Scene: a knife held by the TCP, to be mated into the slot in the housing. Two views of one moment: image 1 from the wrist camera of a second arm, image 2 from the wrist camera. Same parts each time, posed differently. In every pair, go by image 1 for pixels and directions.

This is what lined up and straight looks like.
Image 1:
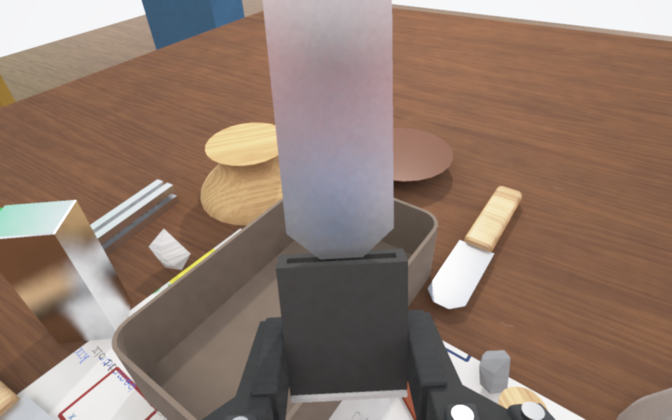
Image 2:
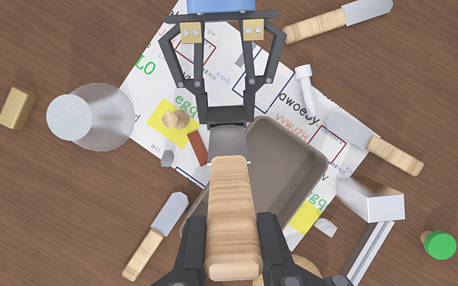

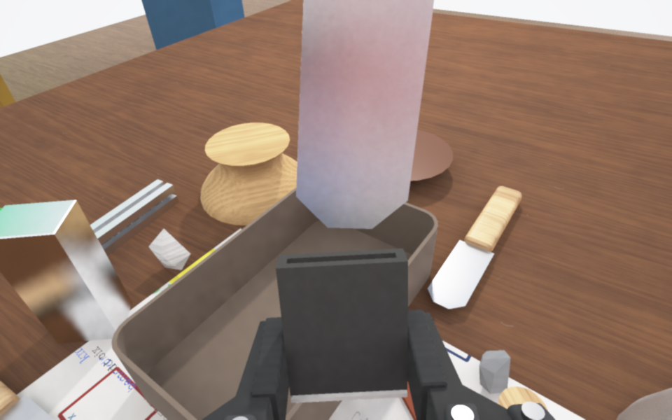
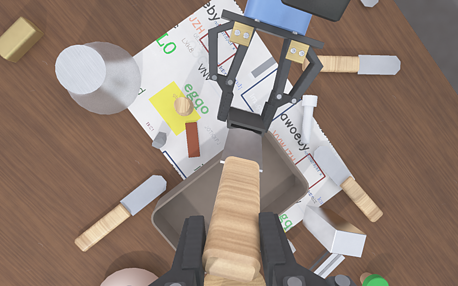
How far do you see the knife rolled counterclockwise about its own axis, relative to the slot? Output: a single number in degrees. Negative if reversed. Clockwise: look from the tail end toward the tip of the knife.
5

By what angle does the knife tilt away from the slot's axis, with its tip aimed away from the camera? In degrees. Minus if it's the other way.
0

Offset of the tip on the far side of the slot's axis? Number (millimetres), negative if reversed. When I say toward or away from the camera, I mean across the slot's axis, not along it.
-2.2

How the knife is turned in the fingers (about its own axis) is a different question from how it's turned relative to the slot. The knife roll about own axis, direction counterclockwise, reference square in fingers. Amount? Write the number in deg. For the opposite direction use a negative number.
-14
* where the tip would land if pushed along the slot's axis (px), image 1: (351,261)

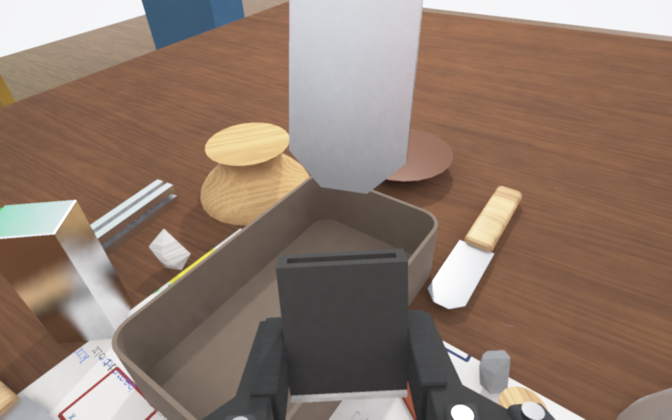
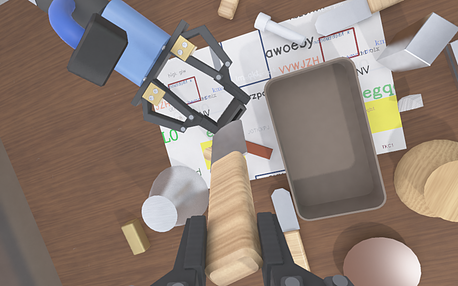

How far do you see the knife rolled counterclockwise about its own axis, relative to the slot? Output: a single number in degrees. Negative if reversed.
-21

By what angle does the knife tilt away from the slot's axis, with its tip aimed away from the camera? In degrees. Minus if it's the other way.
0

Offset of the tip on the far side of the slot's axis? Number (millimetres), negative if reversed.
-7.4

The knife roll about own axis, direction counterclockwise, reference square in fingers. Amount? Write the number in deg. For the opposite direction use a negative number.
30
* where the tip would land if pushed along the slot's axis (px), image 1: (348,271)

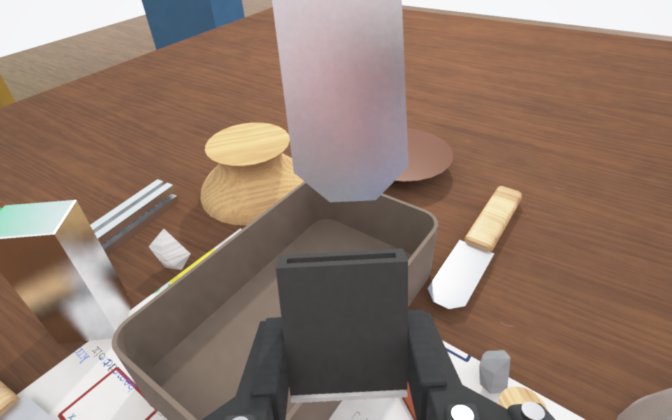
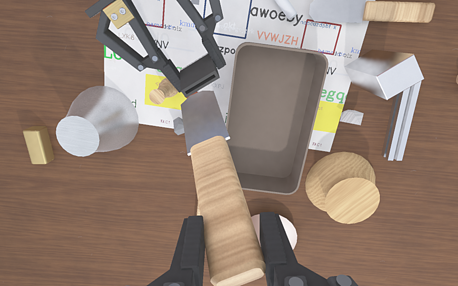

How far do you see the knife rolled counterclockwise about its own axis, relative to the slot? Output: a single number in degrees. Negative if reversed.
-9

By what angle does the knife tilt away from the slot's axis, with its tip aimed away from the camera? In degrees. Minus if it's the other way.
-2

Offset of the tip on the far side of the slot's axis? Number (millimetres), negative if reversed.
-2.4

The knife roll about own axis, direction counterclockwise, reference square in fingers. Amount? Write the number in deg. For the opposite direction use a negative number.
18
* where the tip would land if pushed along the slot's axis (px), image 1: (355,261)

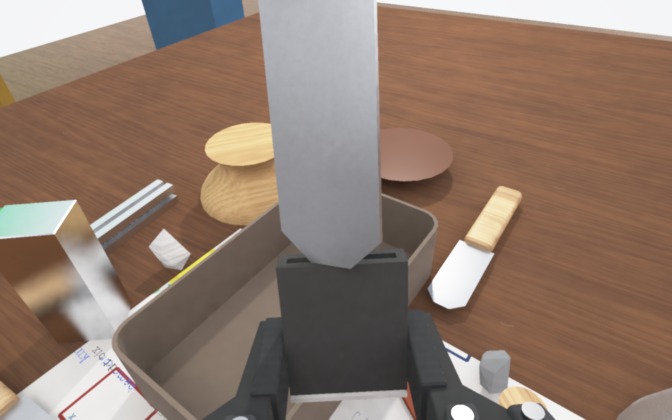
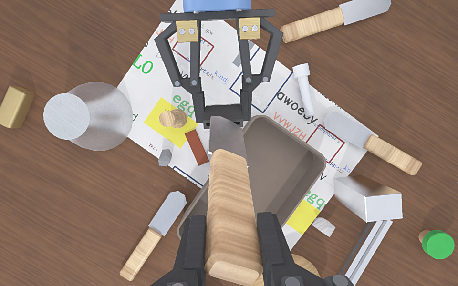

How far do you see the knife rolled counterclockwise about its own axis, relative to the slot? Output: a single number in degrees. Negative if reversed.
-27

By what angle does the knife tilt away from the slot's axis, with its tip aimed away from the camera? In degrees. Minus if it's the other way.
-2

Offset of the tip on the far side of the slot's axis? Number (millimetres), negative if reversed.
-4.2

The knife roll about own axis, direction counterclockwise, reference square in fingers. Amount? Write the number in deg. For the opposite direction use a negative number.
-27
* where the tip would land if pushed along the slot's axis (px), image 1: (331,266)
